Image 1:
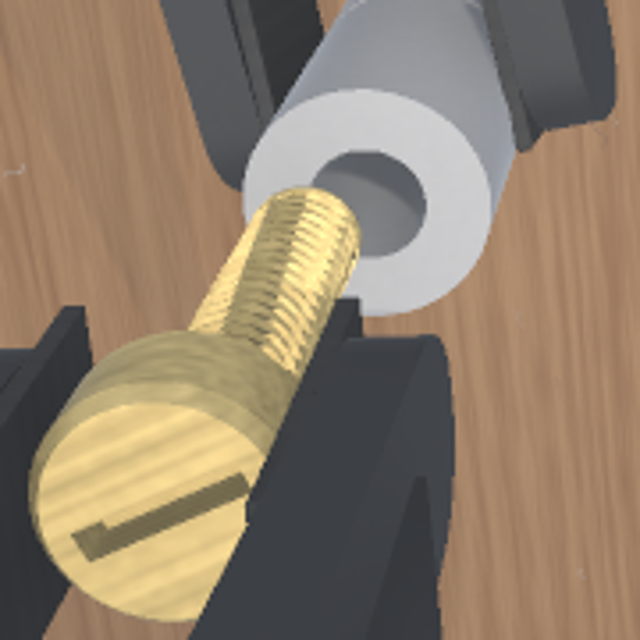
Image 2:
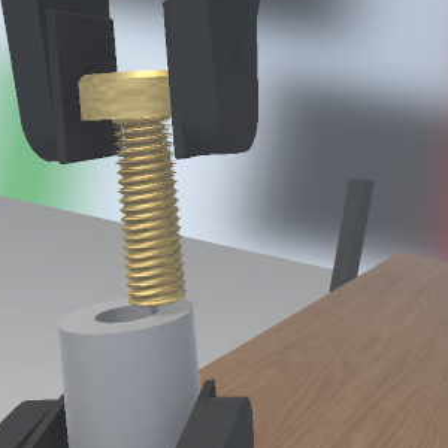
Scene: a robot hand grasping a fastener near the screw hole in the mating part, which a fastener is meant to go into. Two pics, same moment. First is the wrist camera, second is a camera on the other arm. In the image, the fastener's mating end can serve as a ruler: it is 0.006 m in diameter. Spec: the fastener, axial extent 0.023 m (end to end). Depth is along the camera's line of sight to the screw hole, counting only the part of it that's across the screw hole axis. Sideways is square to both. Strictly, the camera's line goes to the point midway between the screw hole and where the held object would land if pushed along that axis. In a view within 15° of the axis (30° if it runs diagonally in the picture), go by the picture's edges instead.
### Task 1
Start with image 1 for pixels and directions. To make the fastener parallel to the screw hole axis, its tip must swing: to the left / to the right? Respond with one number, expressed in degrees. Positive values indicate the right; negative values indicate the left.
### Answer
0

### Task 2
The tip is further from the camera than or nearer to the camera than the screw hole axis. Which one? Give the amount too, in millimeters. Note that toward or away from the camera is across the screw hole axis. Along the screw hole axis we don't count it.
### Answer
Further, 2.3 mm

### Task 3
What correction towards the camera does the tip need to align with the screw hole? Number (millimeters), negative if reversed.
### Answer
2.3
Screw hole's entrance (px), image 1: (367, 204)
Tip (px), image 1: (307, 234)
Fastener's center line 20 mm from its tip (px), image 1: (188, 463)
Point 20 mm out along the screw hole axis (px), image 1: (263, 425)
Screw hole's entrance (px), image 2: (127, 313)
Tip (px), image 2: (157, 299)
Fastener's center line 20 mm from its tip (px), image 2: (141, 106)
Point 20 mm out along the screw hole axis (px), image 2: (110, 119)
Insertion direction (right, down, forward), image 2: [0.06, 1.00, 0.08]
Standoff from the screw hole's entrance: 1.2 mm
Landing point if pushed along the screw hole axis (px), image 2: (158, 310)
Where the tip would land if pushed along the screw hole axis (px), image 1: (313, 223)
